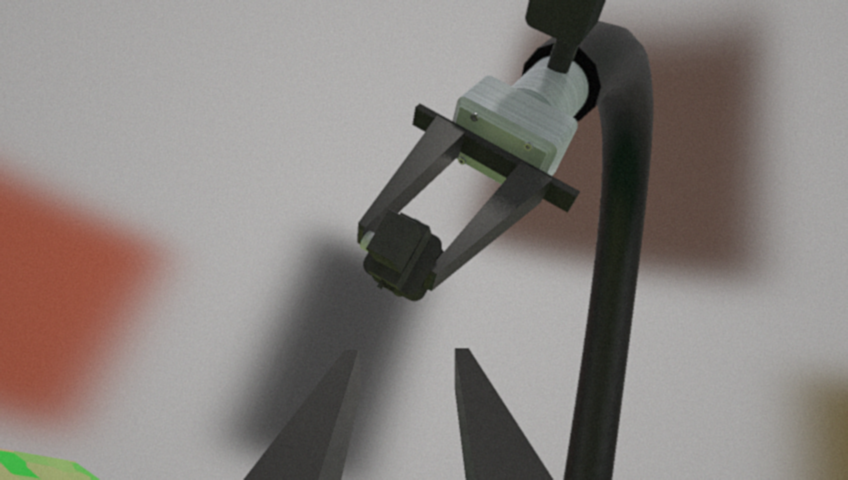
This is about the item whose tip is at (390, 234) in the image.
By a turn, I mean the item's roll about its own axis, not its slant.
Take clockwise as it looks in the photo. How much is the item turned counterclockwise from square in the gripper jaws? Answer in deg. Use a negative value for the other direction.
6

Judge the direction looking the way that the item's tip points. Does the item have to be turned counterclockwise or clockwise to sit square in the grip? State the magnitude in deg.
counterclockwise, 6°
